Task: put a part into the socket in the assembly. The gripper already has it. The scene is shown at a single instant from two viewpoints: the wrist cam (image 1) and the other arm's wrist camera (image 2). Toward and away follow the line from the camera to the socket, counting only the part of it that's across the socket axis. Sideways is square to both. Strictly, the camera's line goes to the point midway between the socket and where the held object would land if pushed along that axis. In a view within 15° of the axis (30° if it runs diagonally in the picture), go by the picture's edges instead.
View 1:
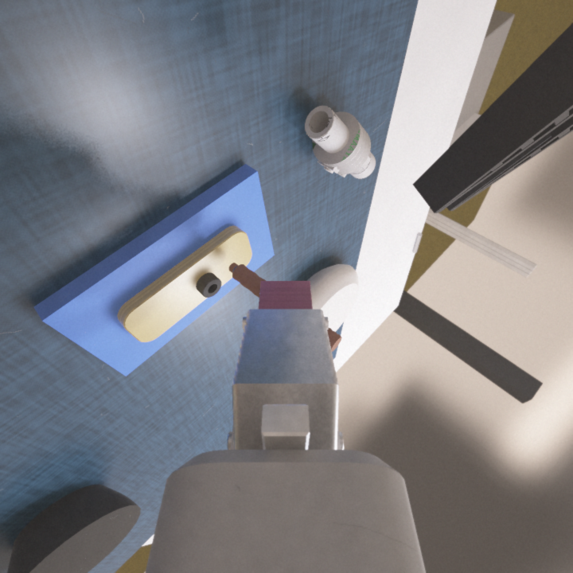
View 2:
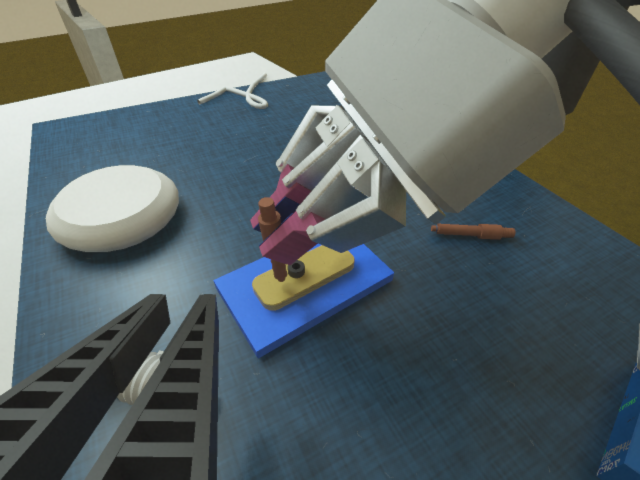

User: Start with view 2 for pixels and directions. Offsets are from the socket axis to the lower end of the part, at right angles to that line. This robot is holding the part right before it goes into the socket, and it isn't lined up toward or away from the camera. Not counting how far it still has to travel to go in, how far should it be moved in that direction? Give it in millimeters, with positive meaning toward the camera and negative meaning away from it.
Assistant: -10.7 mm
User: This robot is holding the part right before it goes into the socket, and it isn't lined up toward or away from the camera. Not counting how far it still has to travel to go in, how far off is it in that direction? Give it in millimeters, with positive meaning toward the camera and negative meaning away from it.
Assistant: +10.7 mm
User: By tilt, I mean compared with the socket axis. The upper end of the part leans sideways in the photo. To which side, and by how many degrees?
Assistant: Left, 4°
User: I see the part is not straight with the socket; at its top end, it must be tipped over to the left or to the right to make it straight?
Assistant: It must be tipped to the right.
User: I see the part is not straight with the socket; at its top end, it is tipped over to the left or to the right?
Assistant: It is tipped to the left.
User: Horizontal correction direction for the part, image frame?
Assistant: right
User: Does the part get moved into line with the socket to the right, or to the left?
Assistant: right
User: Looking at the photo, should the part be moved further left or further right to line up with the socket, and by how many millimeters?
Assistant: Further right, 10.4 mm
